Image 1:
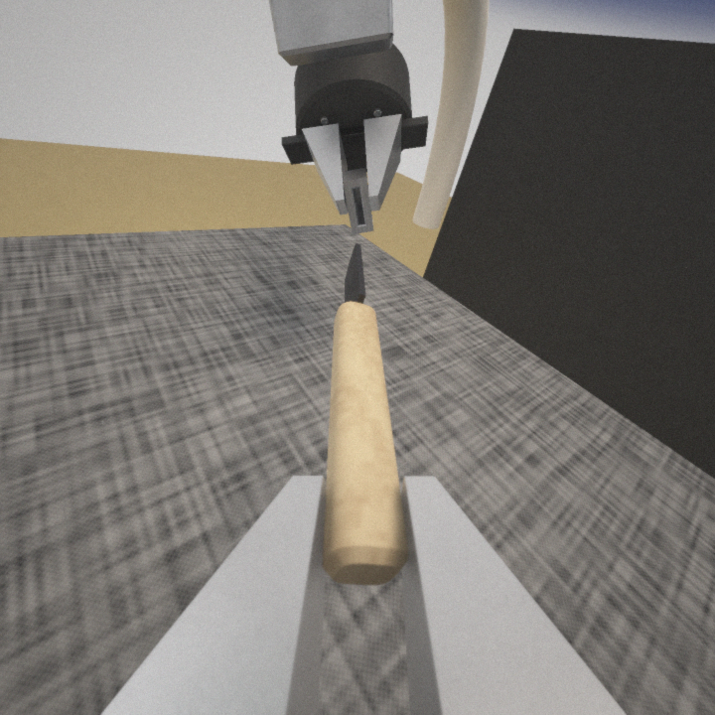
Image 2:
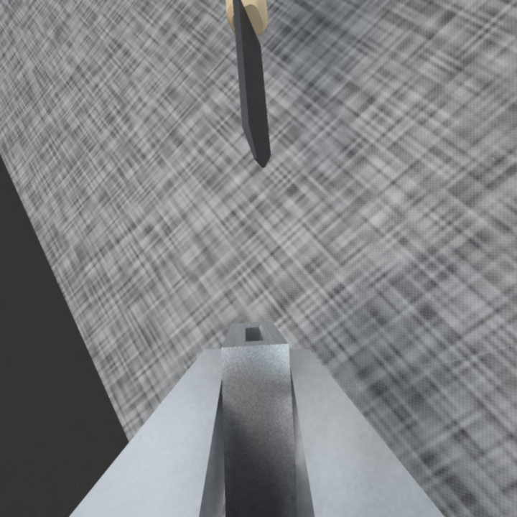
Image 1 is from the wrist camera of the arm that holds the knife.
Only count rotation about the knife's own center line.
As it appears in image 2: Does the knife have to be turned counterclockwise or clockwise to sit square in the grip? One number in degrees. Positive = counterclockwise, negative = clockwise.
-18.1
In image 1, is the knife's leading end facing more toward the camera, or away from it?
away
